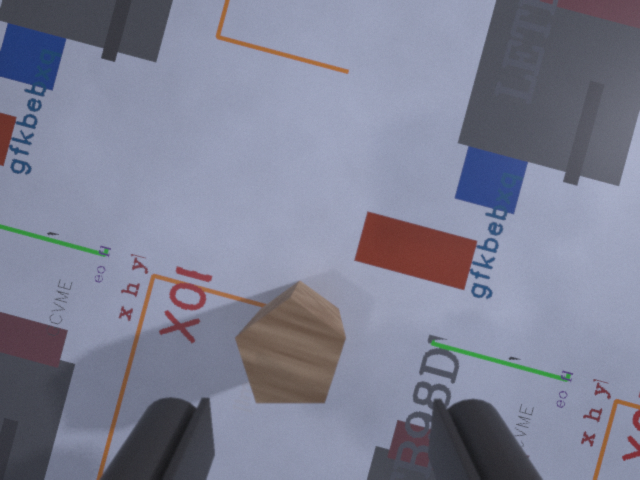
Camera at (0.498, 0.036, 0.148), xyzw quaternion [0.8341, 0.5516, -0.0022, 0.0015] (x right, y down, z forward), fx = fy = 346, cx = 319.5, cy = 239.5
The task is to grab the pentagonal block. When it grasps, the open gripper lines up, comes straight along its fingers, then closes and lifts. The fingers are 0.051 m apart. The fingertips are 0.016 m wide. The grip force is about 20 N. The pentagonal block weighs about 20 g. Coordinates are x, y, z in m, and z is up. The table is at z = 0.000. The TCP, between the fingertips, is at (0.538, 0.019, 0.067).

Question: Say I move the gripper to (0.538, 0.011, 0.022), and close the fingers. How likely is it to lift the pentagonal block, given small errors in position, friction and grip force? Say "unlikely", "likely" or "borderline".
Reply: likely
